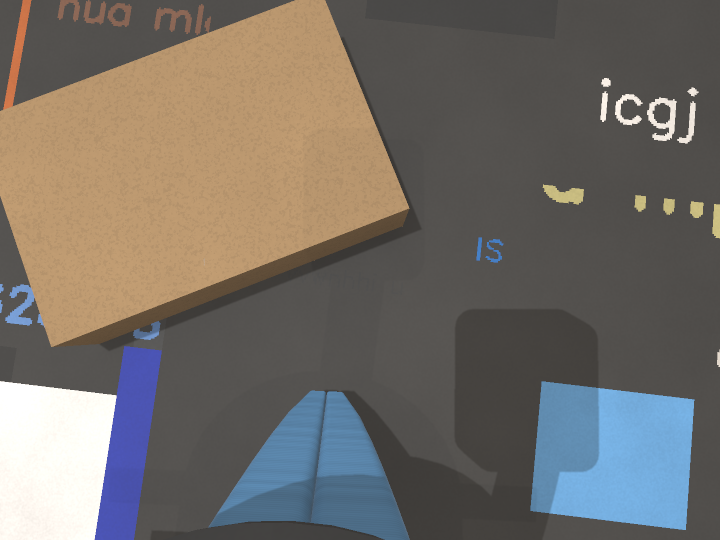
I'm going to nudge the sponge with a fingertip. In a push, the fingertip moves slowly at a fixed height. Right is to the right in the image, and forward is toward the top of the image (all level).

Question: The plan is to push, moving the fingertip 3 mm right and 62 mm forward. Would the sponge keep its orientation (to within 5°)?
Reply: No

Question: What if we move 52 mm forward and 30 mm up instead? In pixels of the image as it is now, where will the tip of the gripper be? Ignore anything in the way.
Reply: (320, 214)

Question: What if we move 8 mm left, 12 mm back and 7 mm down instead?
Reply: (302, 447)
